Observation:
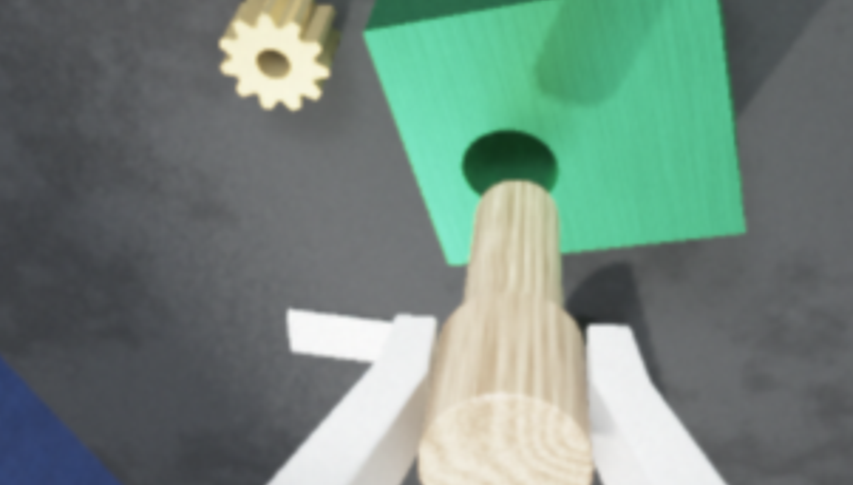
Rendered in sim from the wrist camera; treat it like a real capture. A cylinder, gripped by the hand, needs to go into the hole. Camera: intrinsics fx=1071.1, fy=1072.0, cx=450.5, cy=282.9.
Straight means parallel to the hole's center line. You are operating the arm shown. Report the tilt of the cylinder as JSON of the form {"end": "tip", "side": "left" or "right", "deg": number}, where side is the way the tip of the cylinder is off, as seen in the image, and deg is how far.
{"end": "tip", "side": "left", "deg": 2}
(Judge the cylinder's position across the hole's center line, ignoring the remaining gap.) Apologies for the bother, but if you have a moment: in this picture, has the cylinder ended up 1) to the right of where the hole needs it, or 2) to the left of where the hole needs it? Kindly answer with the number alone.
1
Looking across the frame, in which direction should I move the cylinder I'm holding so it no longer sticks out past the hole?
To the left.
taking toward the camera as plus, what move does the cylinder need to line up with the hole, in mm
+1.8 mm
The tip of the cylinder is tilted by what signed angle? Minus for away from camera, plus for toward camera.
-17°
